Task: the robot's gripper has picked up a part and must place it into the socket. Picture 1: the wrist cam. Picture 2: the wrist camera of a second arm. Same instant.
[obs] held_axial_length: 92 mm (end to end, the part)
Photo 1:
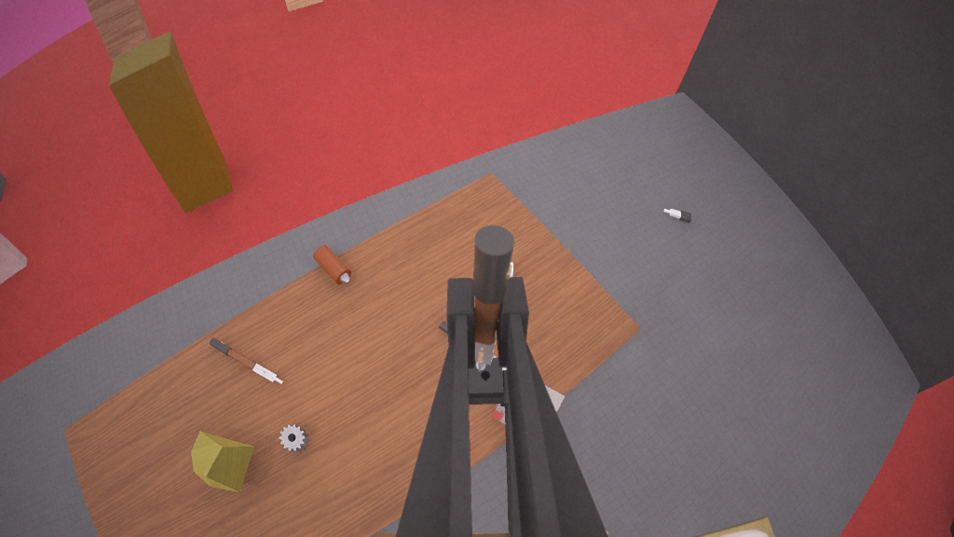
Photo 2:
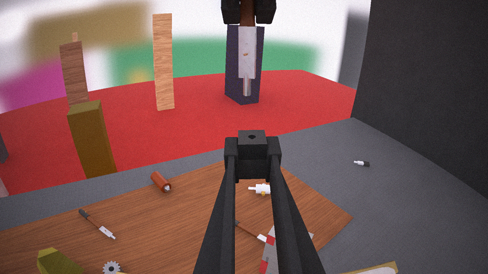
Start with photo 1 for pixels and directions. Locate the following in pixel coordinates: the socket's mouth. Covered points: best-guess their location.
(485, 375)

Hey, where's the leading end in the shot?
(480, 365)

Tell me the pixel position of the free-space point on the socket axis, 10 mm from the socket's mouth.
(486, 368)

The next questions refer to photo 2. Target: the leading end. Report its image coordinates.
(247, 94)

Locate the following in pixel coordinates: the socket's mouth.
(251, 136)

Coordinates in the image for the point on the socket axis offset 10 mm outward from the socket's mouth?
(252, 120)

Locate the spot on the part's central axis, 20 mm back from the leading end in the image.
(247, 55)

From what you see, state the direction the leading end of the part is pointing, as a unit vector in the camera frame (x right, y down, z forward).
[0.00, 0.87, 0.49]

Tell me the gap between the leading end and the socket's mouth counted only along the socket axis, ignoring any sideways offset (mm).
26

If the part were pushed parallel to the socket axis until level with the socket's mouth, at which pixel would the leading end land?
(247, 139)

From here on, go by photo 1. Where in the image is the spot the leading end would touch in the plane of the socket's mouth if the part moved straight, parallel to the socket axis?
(479, 382)

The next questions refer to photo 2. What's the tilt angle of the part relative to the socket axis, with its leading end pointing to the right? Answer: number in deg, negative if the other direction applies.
-1

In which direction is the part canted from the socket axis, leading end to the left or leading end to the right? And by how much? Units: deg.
1 deg left

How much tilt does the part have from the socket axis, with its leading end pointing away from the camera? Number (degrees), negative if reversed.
1

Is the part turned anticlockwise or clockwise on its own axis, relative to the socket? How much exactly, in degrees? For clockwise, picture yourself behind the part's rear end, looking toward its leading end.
16 deg clockwise

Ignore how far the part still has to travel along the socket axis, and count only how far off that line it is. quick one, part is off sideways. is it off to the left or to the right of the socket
to the left

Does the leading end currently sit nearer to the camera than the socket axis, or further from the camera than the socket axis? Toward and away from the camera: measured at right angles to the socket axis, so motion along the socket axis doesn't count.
nearer

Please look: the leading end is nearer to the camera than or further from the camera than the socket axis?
nearer

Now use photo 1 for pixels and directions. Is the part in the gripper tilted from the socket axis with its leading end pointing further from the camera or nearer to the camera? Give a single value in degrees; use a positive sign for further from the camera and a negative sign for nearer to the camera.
1

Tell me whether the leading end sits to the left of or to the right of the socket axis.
left
